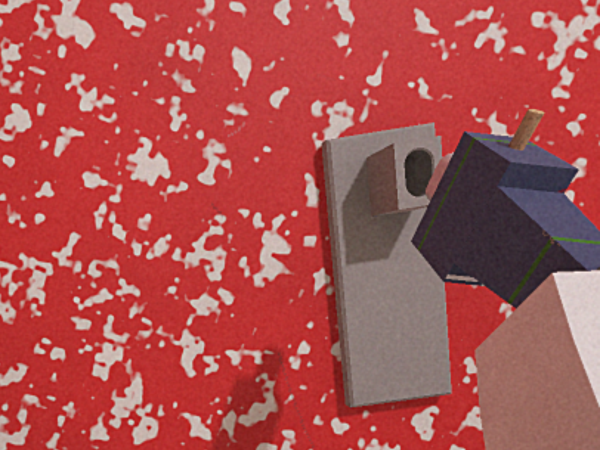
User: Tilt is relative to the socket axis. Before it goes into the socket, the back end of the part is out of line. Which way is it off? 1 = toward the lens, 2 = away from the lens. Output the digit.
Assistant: 1

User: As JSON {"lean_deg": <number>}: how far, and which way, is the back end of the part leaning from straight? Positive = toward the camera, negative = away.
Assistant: {"lean_deg": 13.1}

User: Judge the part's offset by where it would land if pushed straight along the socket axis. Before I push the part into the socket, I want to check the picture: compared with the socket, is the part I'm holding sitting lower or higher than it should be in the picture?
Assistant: lower

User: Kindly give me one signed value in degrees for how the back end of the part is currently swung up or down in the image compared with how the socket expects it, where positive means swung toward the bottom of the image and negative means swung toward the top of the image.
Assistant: +28.4°

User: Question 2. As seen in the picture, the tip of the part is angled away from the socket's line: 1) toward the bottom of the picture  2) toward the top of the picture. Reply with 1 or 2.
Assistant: 2

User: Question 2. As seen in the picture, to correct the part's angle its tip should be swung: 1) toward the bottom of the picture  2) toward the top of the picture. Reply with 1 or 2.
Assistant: 1

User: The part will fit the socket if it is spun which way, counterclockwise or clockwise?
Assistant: counterclockwise

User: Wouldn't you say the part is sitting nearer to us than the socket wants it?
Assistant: Yes

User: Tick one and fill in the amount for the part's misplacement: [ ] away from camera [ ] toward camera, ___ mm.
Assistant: Toward camera, 10.1 mm
